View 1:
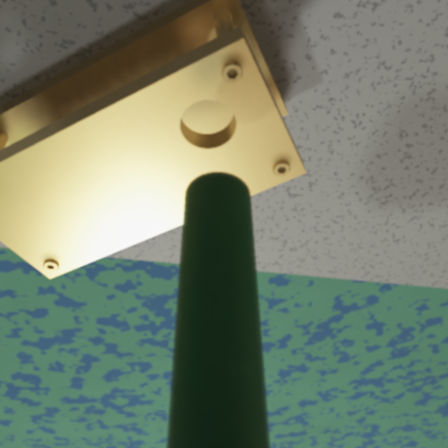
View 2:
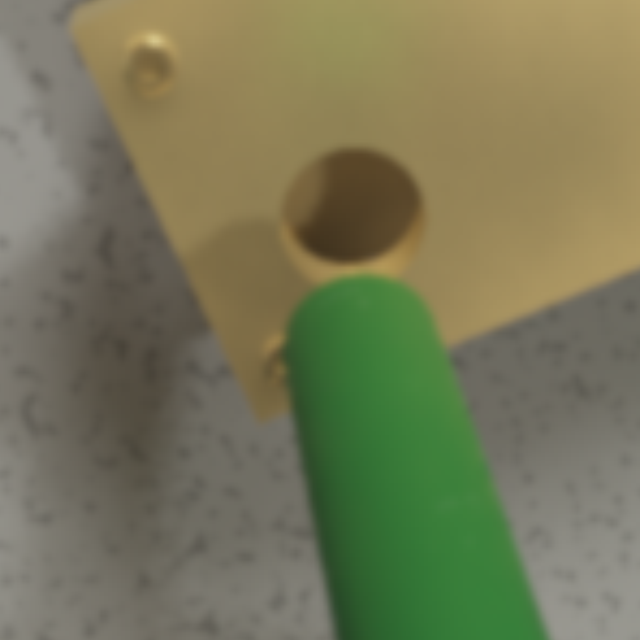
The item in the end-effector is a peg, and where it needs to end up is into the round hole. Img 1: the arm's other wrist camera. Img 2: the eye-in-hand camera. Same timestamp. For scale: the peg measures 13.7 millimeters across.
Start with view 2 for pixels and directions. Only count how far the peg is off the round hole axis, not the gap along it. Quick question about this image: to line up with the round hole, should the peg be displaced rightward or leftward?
It should be displaced rightward.

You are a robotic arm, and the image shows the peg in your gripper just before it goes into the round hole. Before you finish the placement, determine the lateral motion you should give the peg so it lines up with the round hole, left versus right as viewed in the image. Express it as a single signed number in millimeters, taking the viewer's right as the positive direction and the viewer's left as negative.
+0.9 mm

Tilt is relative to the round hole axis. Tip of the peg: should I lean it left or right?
Right.

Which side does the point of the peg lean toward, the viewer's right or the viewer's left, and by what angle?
The viewer's left, 3°

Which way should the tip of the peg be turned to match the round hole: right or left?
Right

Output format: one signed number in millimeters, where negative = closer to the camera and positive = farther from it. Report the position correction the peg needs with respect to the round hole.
-0.8
